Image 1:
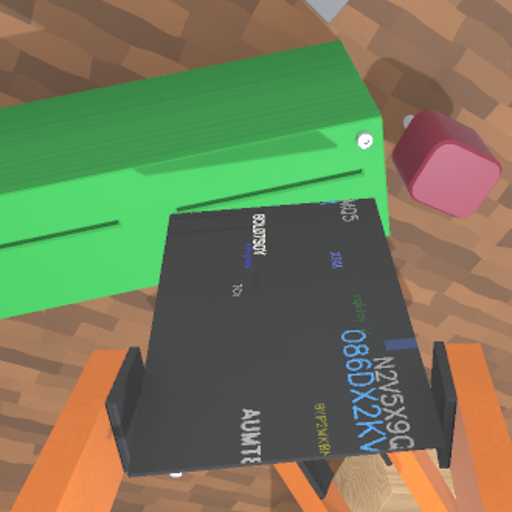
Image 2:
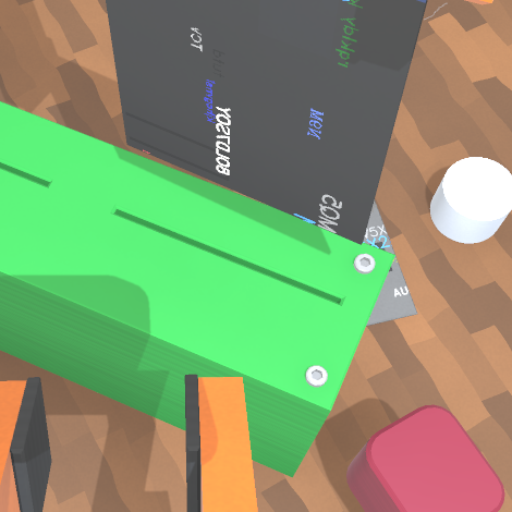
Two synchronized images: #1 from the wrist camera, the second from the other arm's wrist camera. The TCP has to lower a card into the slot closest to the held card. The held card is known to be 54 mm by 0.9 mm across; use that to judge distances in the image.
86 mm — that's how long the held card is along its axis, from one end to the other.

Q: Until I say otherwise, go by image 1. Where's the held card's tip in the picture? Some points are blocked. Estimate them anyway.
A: (273, 206)
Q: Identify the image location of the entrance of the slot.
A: (269, 191)
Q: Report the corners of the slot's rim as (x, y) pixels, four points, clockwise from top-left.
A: (179, 208), (358, 171), (358, 175), (181, 212)
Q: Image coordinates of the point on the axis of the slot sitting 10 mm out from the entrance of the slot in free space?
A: (274, 210)
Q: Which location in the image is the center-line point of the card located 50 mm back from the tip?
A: (280, 326)
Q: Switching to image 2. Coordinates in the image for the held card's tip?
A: (240, 191)
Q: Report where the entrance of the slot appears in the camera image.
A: (225, 253)
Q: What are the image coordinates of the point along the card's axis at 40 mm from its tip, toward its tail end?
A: (245, 38)
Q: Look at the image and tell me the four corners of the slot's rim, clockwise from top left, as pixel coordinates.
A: (120, 209), (337, 295), (335, 300), (118, 213)
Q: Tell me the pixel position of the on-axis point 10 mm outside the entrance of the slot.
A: (228, 230)
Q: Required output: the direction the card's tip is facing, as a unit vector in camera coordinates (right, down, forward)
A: [0.06, 0.41, 0.91]
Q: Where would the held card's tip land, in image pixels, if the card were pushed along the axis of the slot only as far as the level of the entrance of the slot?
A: (234, 233)
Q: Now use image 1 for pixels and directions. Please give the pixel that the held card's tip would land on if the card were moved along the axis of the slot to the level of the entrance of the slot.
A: (265, 175)
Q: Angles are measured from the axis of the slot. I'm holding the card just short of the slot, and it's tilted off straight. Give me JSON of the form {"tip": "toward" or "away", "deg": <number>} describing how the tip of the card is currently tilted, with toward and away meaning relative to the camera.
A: {"tip": "away", "deg": 3}
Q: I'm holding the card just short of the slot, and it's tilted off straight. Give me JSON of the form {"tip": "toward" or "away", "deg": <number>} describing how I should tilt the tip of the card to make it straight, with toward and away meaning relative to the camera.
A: {"tip": "toward", "deg": 3}
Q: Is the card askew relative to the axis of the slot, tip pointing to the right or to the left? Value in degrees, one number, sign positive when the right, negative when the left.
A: 5
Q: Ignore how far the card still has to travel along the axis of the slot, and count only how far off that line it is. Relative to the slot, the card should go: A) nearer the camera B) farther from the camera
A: B
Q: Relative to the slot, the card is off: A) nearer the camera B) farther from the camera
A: A
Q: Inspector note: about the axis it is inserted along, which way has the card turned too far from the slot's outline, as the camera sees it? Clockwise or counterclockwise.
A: clockwise
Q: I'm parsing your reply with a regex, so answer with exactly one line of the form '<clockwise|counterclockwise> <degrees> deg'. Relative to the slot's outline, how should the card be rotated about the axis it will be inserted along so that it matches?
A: counterclockwise 5 deg
